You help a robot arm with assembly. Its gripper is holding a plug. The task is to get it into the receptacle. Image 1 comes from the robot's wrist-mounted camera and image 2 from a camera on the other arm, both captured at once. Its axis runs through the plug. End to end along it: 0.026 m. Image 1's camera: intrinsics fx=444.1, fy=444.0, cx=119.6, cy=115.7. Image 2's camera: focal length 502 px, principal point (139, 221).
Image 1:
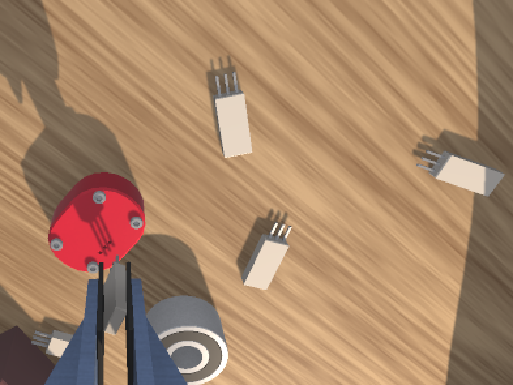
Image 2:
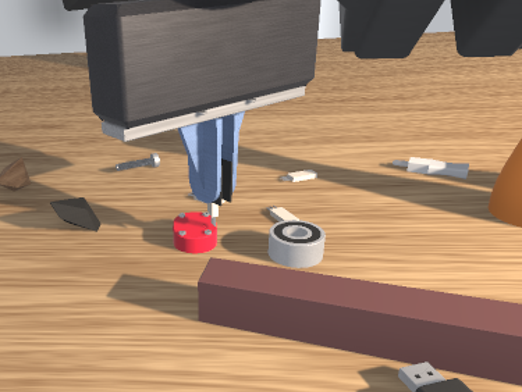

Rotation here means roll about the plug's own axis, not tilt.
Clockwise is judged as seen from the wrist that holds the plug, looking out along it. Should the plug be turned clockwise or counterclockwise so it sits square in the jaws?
Counterclockwise

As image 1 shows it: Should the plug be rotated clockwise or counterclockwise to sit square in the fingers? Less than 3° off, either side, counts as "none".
Counterclockwise
